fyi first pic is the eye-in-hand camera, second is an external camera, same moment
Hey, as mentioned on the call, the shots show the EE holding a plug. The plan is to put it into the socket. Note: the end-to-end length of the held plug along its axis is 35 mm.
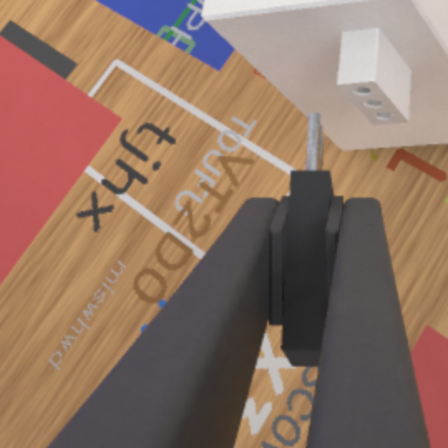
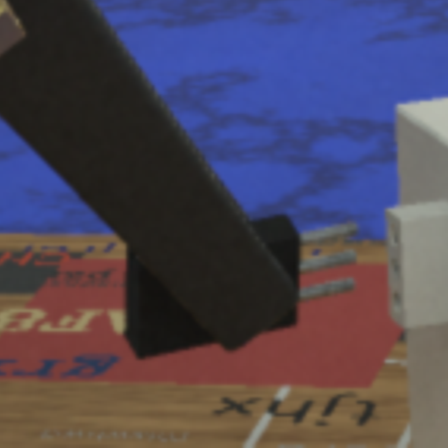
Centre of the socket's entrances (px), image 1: (373, 104)
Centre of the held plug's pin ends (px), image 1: (316, 126)
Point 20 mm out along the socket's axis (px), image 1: (364, 228)
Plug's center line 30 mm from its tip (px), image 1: (308, 321)
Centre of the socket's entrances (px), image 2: (395, 269)
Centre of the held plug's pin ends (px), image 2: (354, 256)
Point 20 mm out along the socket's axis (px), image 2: (265, 288)
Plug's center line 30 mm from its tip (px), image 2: (164, 296)
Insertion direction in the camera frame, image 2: [0.95, -0.10, 0.30]
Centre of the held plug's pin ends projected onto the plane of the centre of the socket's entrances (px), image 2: (372, 253)
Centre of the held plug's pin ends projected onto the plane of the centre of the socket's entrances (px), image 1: (318, 110)

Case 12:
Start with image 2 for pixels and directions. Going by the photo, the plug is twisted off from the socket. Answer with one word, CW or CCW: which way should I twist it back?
CCW

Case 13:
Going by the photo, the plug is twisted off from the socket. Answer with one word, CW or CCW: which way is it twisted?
CW

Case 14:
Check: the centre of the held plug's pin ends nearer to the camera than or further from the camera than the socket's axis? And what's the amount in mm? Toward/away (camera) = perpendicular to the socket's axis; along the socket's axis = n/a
Further, 9.8 mm

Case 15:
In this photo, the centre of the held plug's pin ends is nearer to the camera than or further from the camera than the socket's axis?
Further

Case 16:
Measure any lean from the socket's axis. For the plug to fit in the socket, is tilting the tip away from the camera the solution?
No

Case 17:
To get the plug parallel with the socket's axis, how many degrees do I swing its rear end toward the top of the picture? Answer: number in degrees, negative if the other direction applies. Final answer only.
3

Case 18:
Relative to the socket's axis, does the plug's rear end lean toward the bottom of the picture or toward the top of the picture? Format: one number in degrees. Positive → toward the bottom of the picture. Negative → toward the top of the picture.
3

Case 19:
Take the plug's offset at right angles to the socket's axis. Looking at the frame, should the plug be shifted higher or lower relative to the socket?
Lower

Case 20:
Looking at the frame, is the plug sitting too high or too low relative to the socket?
Too high

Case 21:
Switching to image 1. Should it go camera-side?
Yes.

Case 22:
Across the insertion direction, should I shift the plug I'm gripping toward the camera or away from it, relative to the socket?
I should shift it toward the camera.
